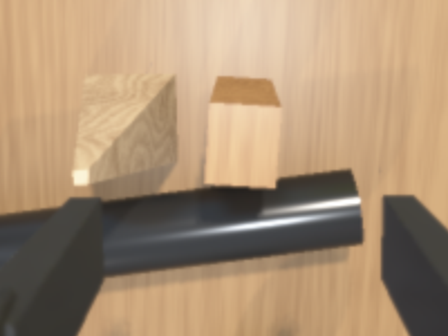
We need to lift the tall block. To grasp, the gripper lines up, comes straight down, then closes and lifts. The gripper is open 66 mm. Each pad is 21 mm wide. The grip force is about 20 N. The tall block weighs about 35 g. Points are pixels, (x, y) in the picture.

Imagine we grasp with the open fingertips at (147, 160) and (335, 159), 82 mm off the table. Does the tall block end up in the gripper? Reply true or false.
false
